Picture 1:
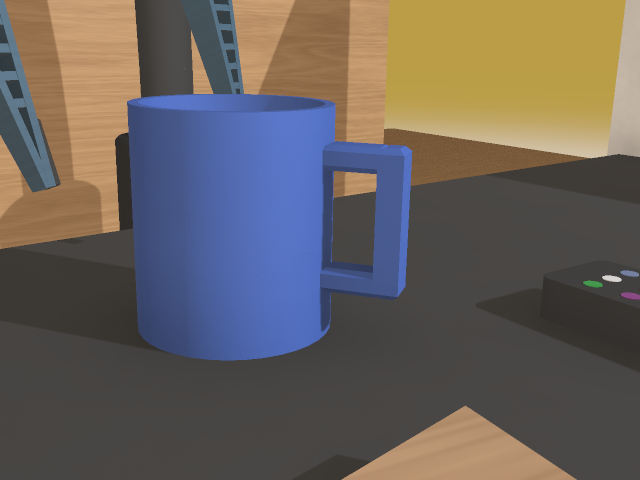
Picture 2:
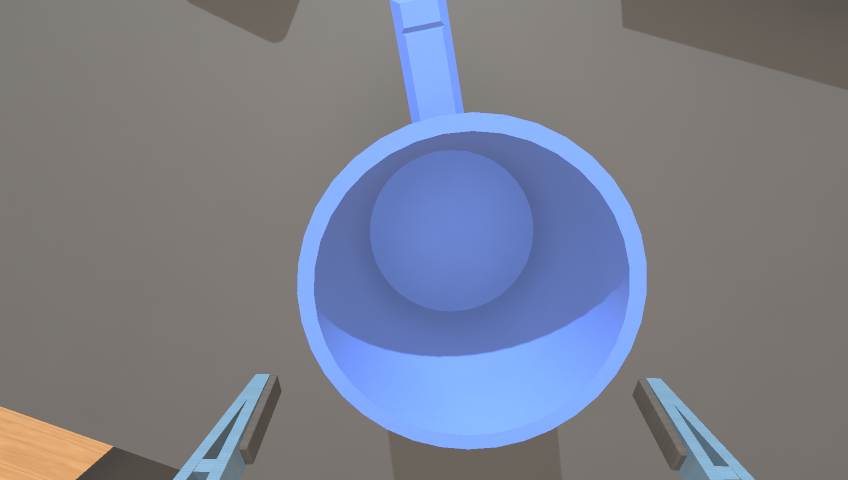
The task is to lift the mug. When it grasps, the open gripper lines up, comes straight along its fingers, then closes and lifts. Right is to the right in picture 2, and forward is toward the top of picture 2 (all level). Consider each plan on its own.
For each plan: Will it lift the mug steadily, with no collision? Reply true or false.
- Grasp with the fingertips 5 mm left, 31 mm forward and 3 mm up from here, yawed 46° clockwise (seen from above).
true
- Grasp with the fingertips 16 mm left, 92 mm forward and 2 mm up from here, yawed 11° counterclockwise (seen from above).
true
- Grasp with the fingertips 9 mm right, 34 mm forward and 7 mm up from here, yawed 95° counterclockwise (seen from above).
true
